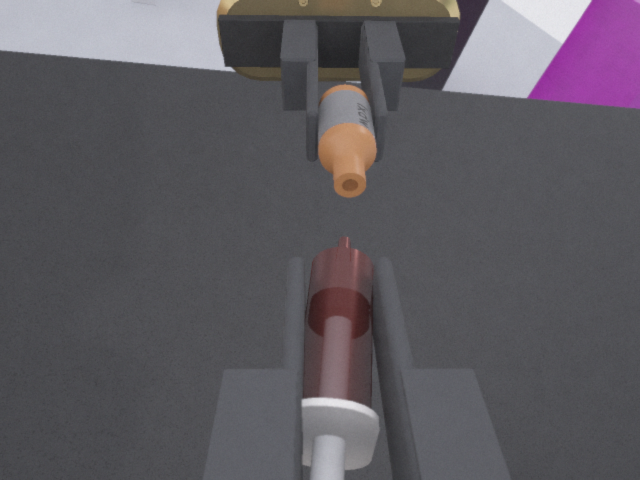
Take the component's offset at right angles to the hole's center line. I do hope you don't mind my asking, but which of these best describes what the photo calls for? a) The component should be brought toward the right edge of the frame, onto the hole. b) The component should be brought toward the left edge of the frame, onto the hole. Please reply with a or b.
a
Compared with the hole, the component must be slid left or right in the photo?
Right
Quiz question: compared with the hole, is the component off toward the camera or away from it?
Away from it
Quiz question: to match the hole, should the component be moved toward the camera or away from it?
Toward it
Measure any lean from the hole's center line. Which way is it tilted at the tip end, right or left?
right
